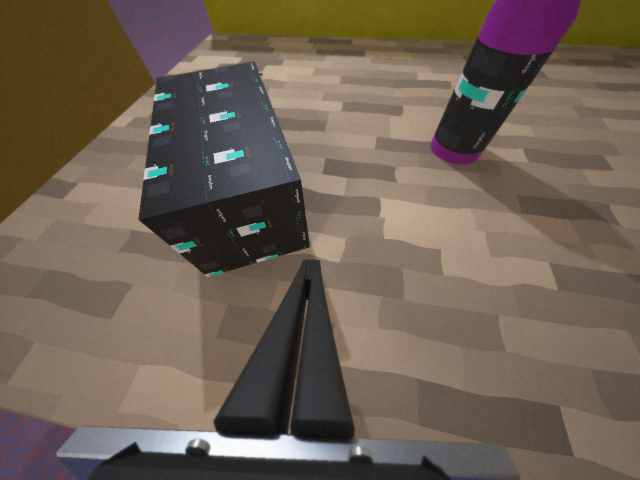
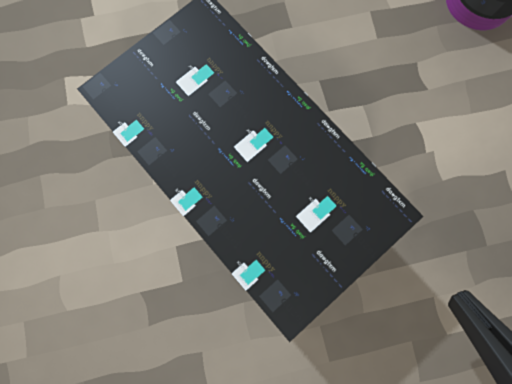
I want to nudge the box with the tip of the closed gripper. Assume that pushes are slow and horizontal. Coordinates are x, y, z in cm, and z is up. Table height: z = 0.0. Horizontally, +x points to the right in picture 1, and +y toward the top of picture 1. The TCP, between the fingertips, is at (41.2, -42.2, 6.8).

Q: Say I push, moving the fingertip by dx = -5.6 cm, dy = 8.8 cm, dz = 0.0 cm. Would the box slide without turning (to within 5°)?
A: Yes.

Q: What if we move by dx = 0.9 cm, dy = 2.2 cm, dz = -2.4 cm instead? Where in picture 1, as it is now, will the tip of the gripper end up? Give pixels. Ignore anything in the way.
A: (326, 254)

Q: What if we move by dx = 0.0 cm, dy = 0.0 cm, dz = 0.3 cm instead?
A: (311, 266)

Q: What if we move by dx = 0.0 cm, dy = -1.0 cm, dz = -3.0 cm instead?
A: (314, 299)

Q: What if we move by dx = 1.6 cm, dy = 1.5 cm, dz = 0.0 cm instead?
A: (337, 247)

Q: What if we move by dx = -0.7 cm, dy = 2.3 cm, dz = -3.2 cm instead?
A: (306, 258)

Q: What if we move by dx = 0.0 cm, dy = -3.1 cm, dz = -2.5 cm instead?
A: (313, 328)

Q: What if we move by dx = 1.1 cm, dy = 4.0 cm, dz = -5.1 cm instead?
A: (328, 250)
